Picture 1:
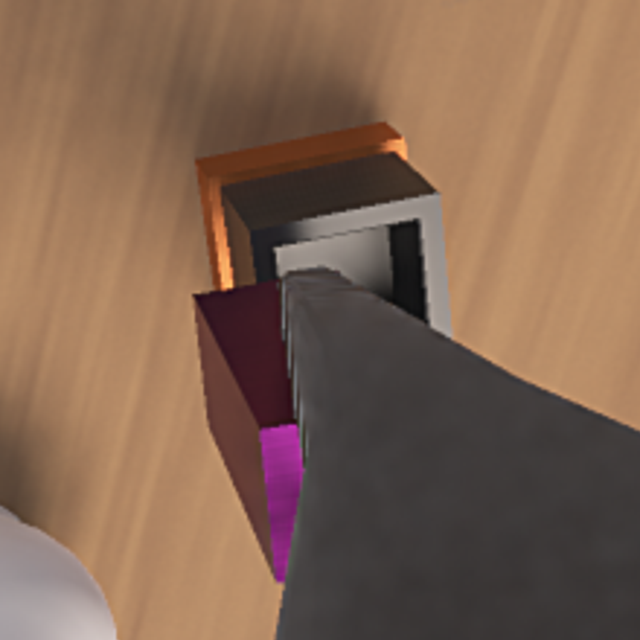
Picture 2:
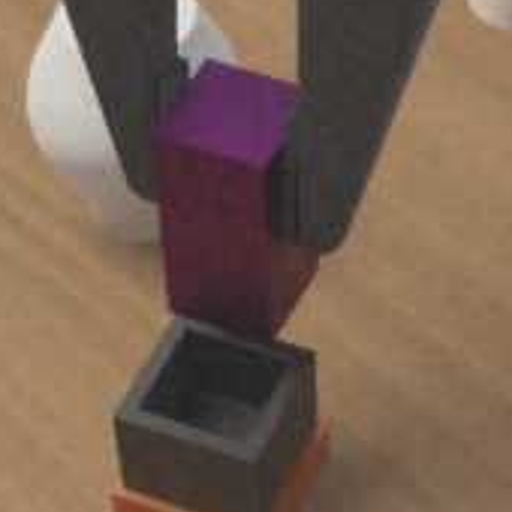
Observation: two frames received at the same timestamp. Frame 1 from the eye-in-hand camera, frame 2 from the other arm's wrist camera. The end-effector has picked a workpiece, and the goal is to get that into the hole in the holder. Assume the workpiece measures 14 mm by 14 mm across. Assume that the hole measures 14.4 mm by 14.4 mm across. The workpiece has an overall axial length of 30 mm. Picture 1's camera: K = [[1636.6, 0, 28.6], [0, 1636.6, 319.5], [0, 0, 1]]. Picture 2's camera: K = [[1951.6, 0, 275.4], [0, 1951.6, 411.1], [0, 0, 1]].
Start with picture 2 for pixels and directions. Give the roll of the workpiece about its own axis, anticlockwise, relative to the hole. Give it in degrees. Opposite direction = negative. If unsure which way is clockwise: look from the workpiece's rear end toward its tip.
-2
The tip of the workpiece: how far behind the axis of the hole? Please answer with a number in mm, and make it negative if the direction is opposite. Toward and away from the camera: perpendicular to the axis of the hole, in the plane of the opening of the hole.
9.0
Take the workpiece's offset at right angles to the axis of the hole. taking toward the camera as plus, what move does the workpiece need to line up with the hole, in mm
+9.0 mm
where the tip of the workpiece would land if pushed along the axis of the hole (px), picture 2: [246, 326]
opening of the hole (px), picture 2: [215, 383]
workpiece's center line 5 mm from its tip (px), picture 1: [283, 369]
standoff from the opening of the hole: 6.7 mm
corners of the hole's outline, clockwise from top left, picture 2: [187, 326], [291, 358], [244, 442], [137, 407]
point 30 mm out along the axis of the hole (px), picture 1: [453, 431]
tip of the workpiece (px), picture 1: [271, 349]
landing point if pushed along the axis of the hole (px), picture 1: [256, 323]
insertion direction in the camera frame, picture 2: [0.03, 0.63, 0.78]
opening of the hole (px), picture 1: [354, 301]
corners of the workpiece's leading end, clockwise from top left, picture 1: [192, 294], [337, 269], [348, 402], [208, 426]
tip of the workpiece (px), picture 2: [244, 290]
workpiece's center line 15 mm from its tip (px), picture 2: [239, 204]
